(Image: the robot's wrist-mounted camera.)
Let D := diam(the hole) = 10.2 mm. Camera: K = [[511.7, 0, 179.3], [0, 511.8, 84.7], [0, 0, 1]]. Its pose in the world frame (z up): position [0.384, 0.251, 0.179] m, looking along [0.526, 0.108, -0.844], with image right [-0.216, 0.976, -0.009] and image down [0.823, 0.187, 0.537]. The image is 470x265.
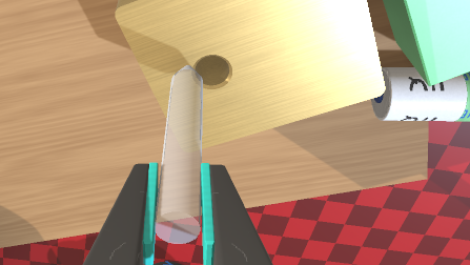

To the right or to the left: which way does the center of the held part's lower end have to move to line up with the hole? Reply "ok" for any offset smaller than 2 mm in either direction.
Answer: Right

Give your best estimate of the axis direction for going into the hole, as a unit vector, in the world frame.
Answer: [0.00, 0.00, -1.00]

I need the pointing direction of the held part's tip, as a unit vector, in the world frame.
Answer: [-0.01, 0.04, -1.00]

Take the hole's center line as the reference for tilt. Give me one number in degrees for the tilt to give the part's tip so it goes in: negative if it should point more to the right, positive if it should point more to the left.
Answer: +2°

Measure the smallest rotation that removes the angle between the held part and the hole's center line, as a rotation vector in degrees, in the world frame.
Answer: [-2, -1, 0]

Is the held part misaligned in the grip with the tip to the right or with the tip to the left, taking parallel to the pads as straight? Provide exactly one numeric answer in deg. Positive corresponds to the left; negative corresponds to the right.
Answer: -2

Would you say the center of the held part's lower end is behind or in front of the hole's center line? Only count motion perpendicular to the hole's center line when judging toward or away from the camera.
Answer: In front

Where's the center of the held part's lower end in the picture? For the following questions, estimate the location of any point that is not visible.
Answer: (188, 68)

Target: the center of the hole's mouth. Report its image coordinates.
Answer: (212, 72)

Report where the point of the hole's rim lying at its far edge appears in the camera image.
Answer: (212, 87)

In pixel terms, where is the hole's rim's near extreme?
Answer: (211, 57)

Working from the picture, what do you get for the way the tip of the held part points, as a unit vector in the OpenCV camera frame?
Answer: [0.05, -0.54, 0.84]

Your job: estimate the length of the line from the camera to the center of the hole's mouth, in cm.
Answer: 15.0 cm

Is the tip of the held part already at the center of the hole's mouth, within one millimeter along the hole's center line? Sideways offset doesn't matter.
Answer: Yes

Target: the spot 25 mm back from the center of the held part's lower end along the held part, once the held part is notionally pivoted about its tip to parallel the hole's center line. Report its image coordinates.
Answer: (188, 119)

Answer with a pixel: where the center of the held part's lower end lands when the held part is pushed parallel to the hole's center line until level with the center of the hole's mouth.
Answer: (188, 68)
